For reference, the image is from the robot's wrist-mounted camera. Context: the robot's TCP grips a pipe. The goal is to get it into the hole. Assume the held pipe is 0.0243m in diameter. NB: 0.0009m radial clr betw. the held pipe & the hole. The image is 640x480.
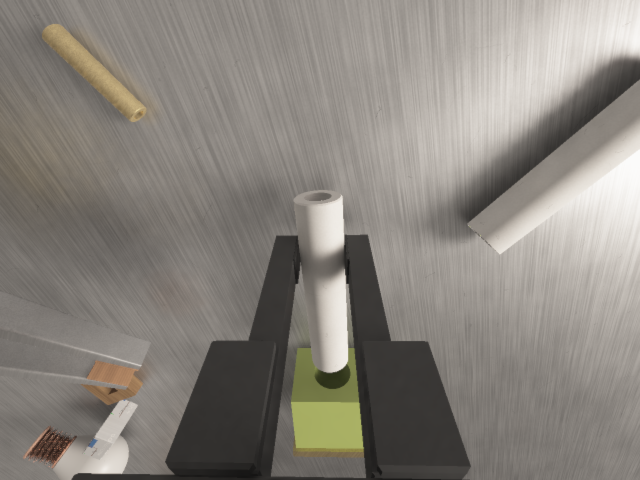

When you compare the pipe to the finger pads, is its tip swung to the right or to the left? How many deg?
2.7° right
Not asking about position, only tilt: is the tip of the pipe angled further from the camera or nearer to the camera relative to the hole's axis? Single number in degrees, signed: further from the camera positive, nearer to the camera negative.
0.0
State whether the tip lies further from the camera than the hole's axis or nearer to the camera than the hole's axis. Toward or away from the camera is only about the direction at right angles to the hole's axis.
nearer
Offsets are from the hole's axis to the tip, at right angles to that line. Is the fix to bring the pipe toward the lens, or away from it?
Away from the lens, 3 mm.
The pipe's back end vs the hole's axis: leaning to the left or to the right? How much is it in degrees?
2.7° left
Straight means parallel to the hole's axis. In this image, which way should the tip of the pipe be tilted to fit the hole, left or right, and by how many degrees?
Left, 2.7 degrees
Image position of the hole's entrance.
[332, 372]
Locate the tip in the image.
[330, 356]
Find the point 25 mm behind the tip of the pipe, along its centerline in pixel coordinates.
[328, 329]
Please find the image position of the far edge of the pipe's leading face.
[330, 342]
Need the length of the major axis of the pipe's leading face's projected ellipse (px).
36
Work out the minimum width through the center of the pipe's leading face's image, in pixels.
29
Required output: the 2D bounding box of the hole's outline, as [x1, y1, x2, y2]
[314, 357, 350, 388]
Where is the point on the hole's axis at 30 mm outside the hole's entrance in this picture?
[332, 341]
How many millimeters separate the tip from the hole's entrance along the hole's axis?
19 mm
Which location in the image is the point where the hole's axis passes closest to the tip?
[332, 353]
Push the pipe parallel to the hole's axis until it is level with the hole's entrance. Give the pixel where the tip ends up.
[330, 375]
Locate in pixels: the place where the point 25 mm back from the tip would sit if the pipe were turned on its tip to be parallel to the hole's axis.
[329, 329]
